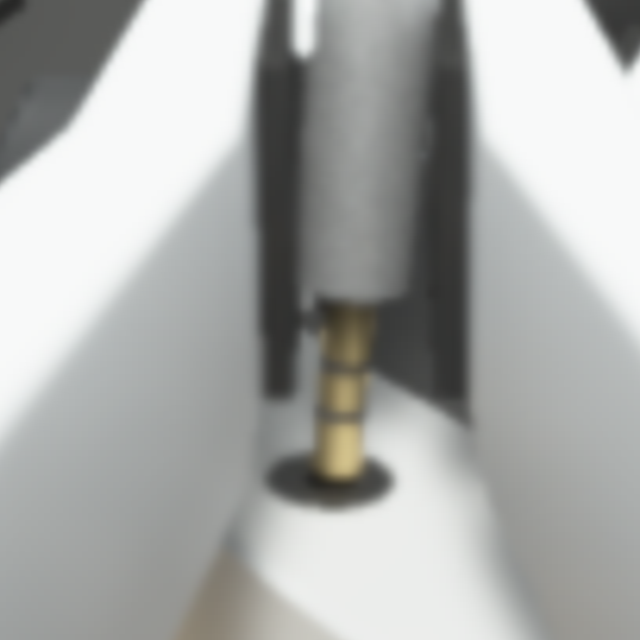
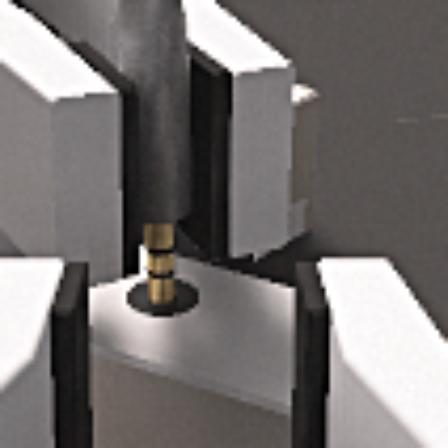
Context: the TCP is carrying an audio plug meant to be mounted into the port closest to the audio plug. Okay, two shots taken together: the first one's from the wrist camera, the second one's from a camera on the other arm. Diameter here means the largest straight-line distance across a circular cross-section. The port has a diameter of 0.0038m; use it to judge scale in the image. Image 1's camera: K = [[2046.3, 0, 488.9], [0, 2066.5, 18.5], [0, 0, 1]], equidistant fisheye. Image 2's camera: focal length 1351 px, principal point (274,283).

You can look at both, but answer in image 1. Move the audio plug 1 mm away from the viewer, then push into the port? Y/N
No. That move goes the wrong way. Swing the audio plug's rear end 3° to the left and 4° toward the viewer, pivoting on its tip. Move the audio plug 1 mm toward the viewer. Then slide it straight in.
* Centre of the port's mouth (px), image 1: (331,480)
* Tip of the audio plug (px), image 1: (335,472)
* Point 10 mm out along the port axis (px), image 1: (333,347)
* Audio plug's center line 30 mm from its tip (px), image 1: (372,44)
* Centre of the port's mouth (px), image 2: (162,296)
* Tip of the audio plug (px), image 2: (162,298)
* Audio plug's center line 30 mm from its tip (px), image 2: (152,85)
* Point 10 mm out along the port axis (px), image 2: (161,227)
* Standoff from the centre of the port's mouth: 0 mm
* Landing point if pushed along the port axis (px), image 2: (162,300)
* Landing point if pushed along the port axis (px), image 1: (335,475)
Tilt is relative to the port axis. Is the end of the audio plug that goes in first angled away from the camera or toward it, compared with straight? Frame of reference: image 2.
away
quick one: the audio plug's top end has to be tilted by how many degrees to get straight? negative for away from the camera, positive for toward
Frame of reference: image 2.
-5°
